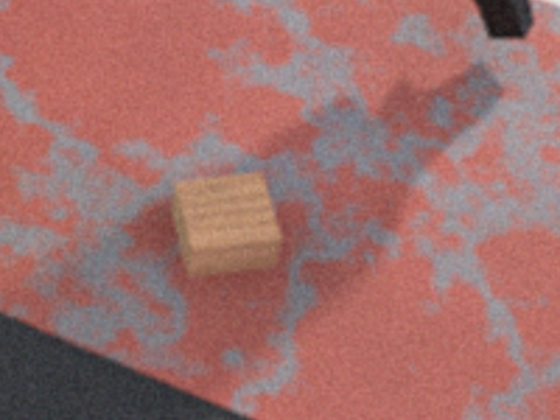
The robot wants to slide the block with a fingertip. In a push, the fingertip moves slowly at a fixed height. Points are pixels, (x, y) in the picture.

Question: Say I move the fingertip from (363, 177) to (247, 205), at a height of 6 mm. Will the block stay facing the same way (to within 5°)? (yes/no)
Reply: no
